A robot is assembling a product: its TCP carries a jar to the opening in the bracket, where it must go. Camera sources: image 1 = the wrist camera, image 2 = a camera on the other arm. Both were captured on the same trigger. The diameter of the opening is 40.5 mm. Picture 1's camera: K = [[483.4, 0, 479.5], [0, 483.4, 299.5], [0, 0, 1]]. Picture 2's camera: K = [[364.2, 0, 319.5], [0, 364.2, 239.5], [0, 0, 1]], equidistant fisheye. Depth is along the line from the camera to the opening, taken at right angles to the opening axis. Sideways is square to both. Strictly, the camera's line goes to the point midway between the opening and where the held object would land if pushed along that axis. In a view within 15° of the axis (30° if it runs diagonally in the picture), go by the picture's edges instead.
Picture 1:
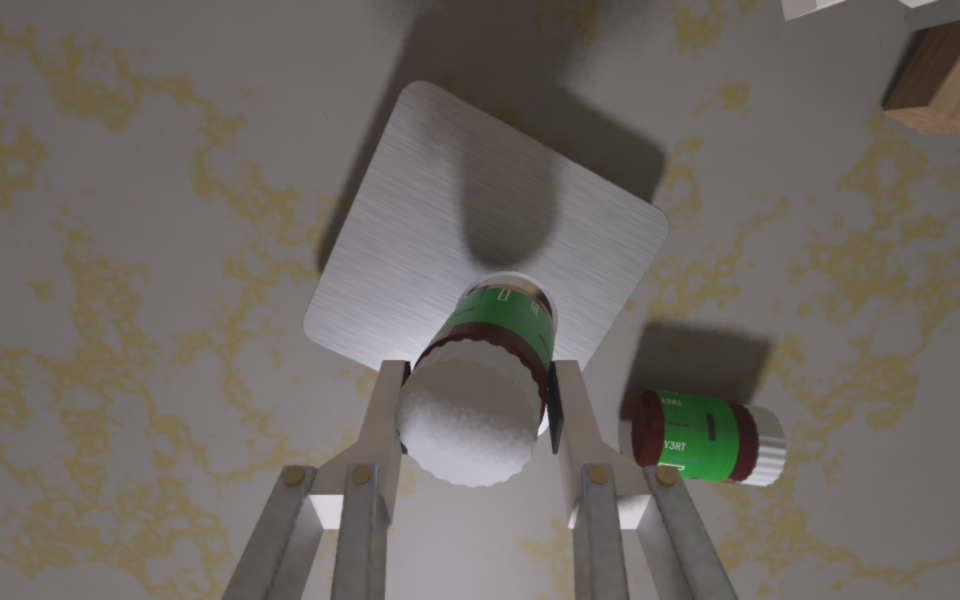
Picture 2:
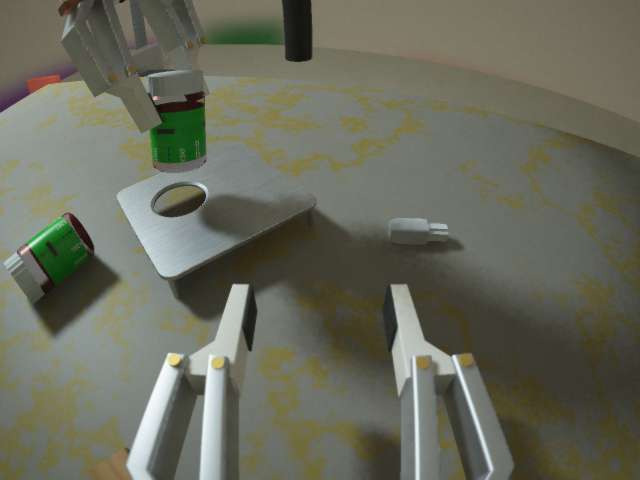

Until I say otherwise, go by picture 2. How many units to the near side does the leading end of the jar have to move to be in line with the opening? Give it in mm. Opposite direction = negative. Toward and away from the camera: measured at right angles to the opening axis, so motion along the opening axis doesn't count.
-2.9
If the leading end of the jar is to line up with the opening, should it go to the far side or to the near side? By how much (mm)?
Far side, 2.9 mm
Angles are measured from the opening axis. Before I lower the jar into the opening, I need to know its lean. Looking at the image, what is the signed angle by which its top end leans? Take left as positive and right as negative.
-7.5°
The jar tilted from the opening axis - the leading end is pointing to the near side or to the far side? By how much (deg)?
Near side, 8.8 deg
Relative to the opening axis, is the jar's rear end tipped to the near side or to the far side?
Far side
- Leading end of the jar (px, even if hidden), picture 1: [503, 332]
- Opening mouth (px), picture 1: [505, 322]
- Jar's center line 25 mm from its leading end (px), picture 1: [490, 361]
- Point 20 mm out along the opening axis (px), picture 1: [508, 339]
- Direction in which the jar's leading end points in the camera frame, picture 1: [0.20, -0.31, 0.93]
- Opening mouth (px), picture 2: [179, 198]
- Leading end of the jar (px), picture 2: [180, 164]
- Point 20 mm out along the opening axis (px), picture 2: [173, 175]
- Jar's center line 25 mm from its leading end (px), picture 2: [177, 128]
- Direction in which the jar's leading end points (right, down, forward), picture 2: [-0.08, 0.85, 0.52]
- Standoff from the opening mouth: 28.9 mm
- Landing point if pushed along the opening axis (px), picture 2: [187, 198]
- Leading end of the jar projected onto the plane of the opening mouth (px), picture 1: [499, 307]
